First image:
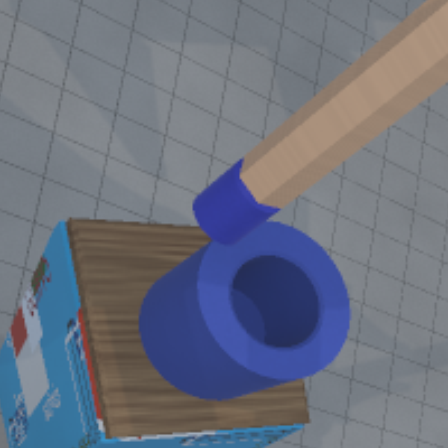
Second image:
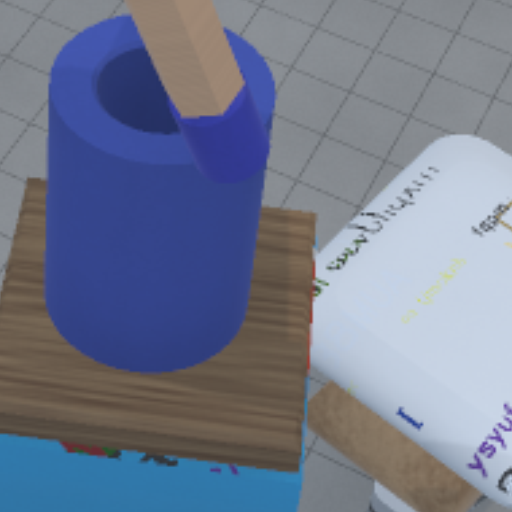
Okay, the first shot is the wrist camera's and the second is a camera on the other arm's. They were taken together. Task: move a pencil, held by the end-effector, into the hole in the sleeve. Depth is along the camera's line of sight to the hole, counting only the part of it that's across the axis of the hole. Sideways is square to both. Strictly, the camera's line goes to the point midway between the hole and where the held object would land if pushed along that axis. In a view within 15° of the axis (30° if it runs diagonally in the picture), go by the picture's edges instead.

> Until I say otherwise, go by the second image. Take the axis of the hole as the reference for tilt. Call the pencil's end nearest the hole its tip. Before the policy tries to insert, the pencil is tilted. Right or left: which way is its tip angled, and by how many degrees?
Right, 17 degrees
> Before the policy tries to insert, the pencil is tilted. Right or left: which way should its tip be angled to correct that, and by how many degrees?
Left, 17 degrees
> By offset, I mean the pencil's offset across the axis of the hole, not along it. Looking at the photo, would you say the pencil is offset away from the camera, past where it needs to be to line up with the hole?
No
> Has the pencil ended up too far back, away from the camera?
No
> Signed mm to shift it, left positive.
9.0 mm
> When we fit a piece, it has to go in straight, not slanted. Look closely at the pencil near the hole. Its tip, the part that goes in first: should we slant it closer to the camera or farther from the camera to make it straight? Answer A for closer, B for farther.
A
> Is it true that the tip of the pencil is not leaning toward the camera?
Yes
